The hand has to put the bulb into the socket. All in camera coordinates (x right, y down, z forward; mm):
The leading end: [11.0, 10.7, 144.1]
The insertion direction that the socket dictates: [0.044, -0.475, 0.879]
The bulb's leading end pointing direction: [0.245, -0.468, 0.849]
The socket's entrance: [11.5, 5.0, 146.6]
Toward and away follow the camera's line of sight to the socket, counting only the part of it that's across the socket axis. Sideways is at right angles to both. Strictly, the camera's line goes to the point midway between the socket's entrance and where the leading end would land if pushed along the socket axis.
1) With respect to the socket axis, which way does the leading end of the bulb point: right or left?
Right
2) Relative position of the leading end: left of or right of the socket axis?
Left
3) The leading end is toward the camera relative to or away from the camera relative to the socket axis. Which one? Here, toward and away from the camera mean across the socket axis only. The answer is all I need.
Away
